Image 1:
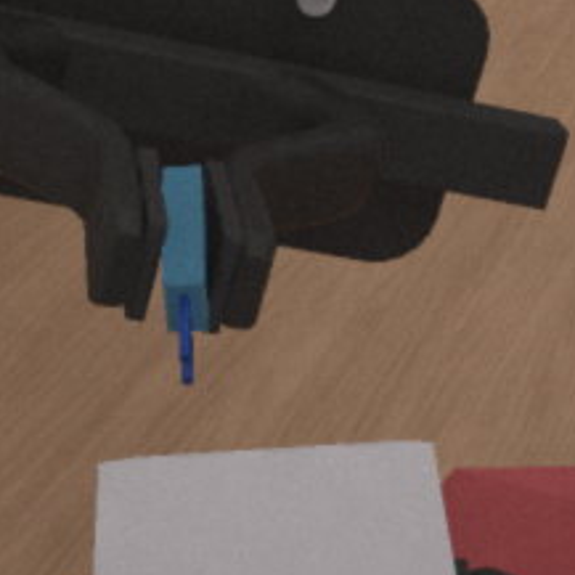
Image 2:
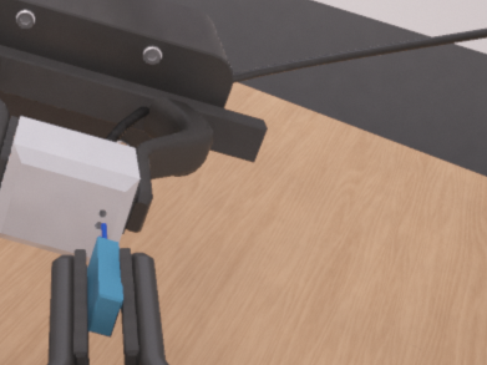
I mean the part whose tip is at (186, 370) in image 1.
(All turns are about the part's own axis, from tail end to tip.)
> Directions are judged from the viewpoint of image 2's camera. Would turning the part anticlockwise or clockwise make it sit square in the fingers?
Anticlockwise

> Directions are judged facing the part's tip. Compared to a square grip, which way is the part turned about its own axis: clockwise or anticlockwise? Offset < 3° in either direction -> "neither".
Anticlockwise

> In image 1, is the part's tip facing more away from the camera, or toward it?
Toward
